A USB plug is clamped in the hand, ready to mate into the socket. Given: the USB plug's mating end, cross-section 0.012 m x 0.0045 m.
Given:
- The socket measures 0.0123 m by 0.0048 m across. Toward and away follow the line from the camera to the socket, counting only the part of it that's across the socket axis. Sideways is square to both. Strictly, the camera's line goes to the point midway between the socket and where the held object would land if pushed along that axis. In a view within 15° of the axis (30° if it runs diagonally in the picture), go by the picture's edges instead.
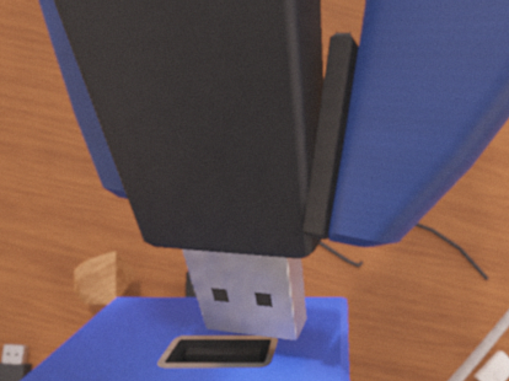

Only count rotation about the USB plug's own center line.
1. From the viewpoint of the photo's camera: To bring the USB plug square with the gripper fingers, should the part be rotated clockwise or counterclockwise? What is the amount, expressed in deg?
Clockwise, 13°
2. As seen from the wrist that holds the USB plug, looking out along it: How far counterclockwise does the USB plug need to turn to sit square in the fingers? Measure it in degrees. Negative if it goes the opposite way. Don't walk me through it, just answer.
-13
